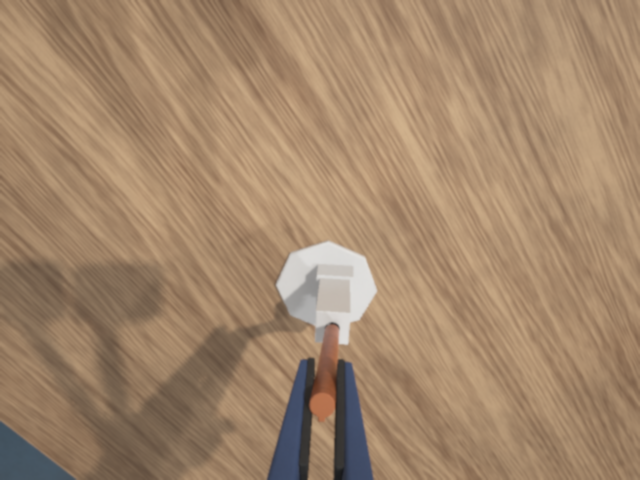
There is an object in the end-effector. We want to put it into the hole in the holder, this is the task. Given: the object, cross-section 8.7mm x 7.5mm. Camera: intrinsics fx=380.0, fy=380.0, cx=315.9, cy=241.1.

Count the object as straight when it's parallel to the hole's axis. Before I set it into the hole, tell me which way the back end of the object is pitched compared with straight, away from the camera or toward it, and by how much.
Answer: Toward the camera by 22°
